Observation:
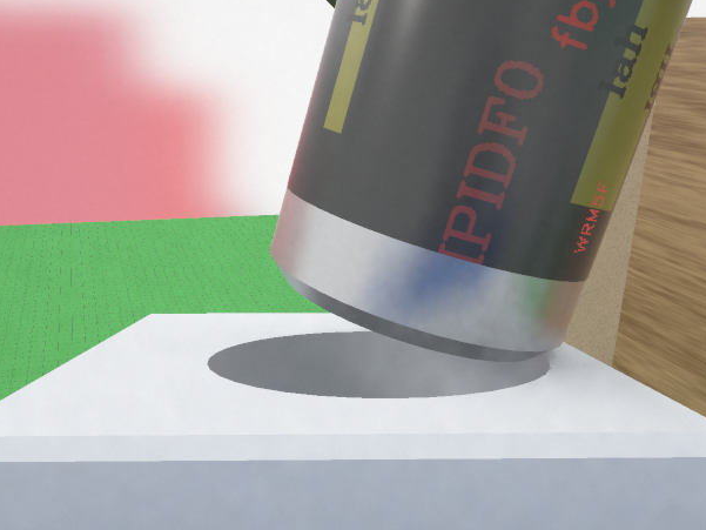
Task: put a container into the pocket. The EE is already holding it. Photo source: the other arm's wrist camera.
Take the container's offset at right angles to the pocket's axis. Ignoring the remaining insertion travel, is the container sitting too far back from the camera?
Yes.
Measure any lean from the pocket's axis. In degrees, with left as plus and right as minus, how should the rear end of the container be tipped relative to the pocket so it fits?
+17°
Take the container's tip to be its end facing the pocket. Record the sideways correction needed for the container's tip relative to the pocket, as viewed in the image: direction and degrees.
Right, 17°
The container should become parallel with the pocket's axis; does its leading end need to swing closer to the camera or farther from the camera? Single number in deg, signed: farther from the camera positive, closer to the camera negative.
-8
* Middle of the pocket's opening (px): (376, 357)
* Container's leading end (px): (409, 305)
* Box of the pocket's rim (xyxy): [207, 331, 549, 398]
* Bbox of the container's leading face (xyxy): [284, 260, 536, 361]
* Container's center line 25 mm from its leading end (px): (484, 73)
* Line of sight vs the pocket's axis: 79 degrees
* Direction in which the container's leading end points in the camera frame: [-0.27, 0.93, 0.23]
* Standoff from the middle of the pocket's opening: 4.6 mm
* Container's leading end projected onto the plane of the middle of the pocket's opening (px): (409, 347)
